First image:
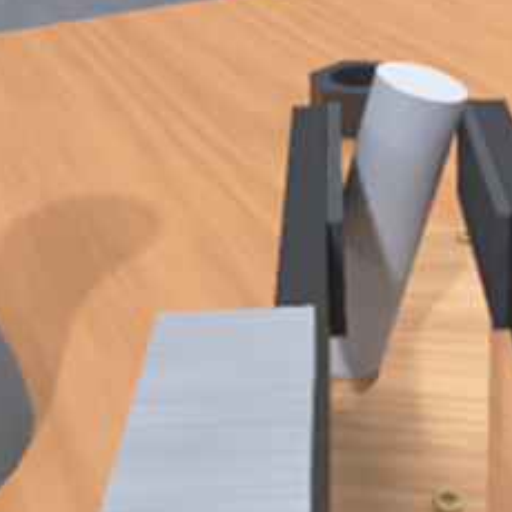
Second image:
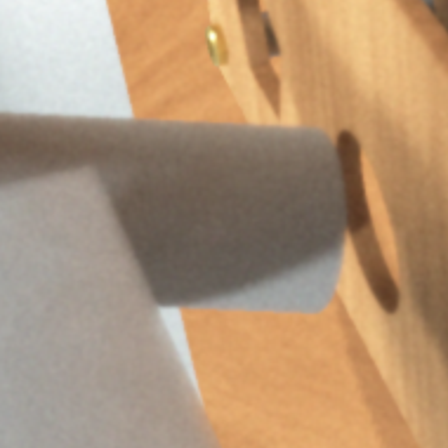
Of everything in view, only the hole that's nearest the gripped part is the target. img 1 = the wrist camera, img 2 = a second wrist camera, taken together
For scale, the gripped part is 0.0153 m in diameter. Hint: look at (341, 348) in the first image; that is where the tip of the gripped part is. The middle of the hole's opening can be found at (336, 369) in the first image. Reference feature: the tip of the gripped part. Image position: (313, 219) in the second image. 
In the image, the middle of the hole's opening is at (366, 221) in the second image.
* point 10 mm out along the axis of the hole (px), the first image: (335, 321)
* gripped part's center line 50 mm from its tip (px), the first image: (418, 94)
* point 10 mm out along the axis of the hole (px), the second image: (248, 246)
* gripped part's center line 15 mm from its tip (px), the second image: (136, 211)
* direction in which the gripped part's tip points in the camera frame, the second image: [1.00, 0.05, 0.07]
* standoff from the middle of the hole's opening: 4 mm
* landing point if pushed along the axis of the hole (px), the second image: (364, 209)
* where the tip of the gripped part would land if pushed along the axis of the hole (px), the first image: (342, 368)
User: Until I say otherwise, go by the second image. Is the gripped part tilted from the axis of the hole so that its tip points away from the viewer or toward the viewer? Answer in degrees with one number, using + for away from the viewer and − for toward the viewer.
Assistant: 8
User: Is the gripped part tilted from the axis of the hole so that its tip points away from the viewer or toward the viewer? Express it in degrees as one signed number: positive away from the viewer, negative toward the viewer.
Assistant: 8
